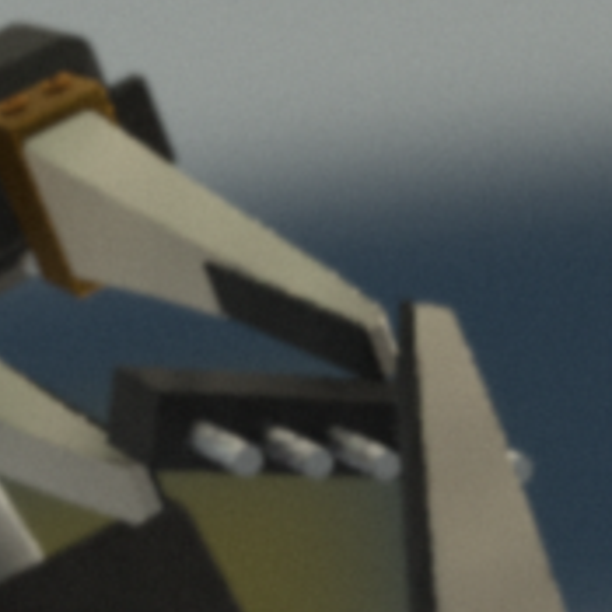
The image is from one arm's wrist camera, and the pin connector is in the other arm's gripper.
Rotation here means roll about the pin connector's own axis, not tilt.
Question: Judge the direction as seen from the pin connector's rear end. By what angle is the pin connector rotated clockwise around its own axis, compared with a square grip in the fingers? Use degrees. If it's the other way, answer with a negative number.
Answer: -31

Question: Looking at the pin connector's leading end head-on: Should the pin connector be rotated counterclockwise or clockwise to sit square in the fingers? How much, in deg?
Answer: Counterclockwise, 31 deg

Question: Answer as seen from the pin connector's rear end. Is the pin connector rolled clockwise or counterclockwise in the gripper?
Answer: Counterclockwise
